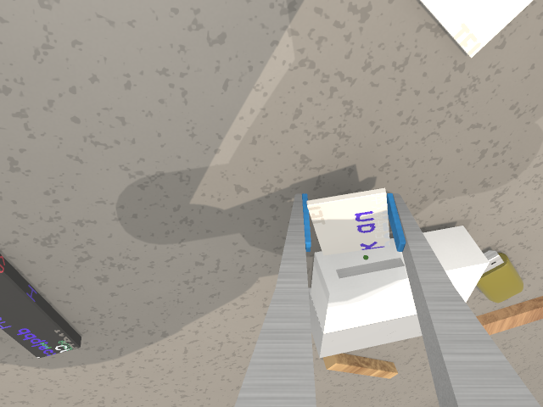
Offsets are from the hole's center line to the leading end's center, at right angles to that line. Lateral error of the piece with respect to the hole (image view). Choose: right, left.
Left
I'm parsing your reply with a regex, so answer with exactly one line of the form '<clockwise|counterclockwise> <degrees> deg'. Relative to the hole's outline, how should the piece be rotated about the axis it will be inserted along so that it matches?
counterclockwise 13 deg
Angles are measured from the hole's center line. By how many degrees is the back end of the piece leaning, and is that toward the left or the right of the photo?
11°, toward the left.
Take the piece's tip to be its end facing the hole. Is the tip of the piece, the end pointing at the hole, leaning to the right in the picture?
Yes
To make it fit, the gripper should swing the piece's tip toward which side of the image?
Left
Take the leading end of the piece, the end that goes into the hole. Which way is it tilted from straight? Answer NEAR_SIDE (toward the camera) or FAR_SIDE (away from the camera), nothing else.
FAR_SIDE
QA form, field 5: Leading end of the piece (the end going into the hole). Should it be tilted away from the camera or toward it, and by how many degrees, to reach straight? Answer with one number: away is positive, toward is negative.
-12°
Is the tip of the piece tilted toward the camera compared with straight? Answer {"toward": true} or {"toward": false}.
{"toward": false}
